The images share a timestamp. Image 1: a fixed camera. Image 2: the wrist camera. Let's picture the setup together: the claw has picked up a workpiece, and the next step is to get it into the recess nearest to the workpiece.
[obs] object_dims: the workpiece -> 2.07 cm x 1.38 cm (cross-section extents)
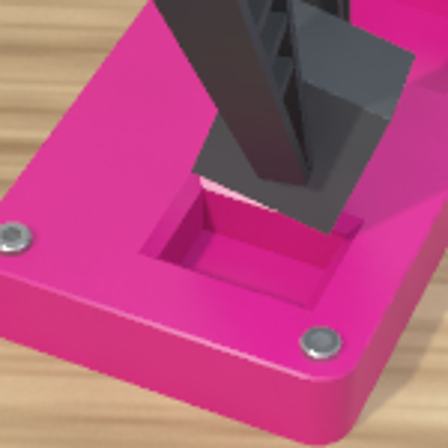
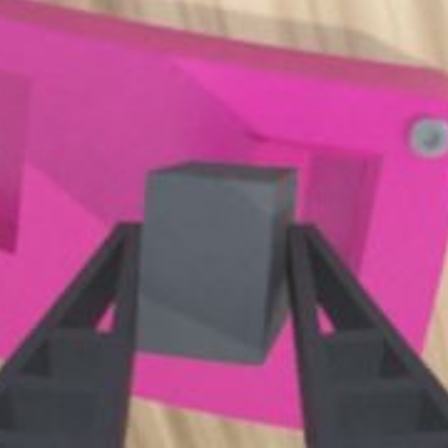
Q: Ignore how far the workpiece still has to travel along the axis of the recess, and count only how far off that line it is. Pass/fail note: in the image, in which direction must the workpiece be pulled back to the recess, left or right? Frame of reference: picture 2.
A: Right
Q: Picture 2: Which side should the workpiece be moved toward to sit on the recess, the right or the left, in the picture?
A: right
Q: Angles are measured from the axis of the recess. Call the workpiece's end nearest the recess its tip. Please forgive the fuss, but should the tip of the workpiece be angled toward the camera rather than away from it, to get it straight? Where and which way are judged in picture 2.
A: Yes
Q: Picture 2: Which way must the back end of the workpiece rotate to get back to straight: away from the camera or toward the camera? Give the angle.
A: Away from the camera, 16°
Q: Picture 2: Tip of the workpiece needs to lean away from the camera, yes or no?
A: No
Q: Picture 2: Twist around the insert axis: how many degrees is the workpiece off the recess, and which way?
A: 7°, counterclockwise
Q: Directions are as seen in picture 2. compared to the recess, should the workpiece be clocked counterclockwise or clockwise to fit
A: clockwise
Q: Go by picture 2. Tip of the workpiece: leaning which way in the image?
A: Right
